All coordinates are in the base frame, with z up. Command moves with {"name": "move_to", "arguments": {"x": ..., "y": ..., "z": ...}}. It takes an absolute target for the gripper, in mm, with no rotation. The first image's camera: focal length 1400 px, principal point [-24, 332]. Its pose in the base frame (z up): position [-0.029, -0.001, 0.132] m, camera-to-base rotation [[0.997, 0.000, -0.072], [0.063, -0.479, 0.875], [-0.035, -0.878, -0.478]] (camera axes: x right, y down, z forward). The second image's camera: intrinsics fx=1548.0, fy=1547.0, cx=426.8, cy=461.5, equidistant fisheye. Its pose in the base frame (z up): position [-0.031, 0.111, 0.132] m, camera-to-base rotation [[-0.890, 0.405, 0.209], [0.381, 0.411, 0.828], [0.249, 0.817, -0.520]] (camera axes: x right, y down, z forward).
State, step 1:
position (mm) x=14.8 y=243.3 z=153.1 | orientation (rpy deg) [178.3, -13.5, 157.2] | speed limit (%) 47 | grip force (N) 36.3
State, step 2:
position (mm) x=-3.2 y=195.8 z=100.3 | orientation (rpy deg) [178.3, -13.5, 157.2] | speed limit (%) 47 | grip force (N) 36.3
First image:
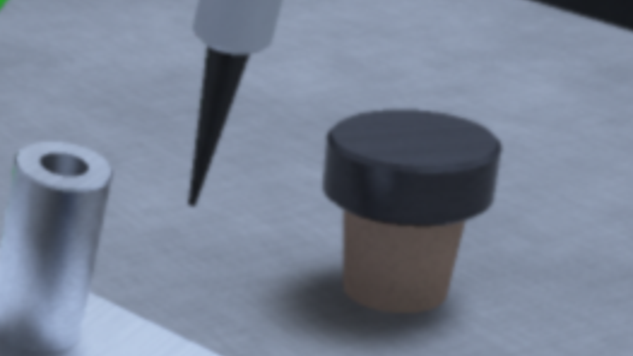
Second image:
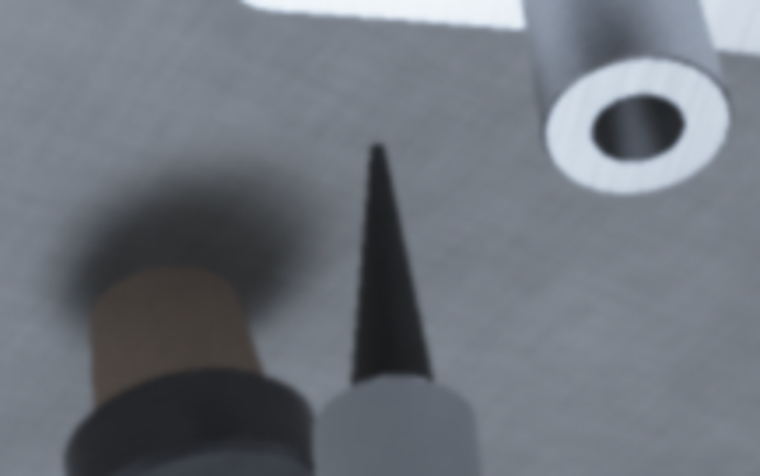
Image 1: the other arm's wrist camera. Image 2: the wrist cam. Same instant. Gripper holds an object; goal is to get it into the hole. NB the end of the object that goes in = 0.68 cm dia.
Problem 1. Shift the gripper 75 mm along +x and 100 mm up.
{"name": "move_to", "arguments": {"x": 71.8, "y": 195.8, "z": 200.3}}

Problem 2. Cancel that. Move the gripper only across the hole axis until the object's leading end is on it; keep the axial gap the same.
{"name": "move_to", "arguments": {"x": -23.3, "y": 203.2, "z": 104.4}}
